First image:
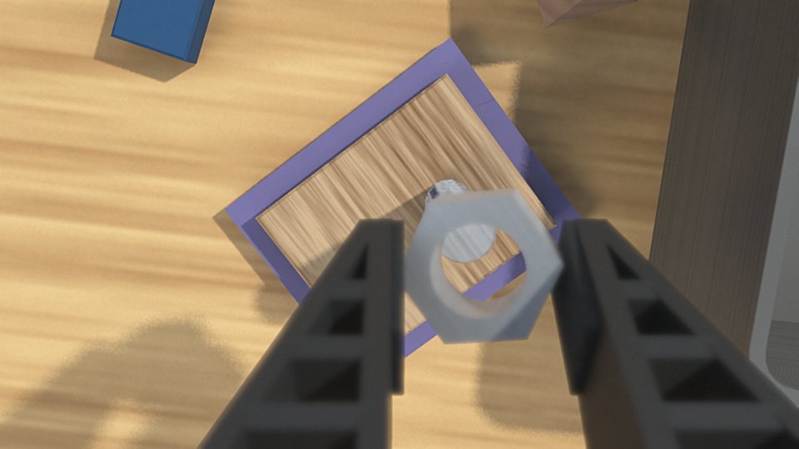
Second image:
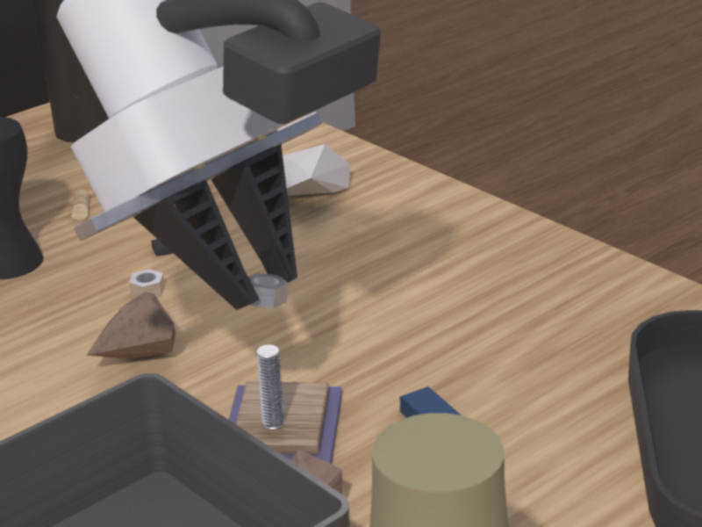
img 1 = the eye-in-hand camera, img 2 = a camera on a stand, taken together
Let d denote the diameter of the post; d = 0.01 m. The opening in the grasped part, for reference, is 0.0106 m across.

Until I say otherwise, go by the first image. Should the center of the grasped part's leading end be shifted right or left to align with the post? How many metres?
0.000 m

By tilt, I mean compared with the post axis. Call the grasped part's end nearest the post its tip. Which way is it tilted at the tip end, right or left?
right

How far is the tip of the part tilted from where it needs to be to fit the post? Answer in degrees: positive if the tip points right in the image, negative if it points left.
+11°

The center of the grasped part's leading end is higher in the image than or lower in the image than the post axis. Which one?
Higher

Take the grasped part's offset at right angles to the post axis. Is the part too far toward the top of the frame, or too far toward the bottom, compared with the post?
Too far toward the top
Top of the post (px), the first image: [464, 232]
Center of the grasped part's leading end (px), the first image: [484, 257]
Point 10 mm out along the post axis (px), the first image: [470, 243]
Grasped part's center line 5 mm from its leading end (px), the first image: [480, 265]
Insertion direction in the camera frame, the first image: [0.00, -0.14, 0.99]
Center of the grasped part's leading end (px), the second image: [264, 300]
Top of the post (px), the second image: [267, 350]
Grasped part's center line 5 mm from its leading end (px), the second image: [265, 288]
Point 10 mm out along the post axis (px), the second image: [266, 330]
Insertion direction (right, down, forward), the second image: [0.04, 0.87, 0.49]
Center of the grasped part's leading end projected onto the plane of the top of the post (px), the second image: [268, 351]
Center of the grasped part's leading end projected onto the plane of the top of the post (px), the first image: [466, 226]
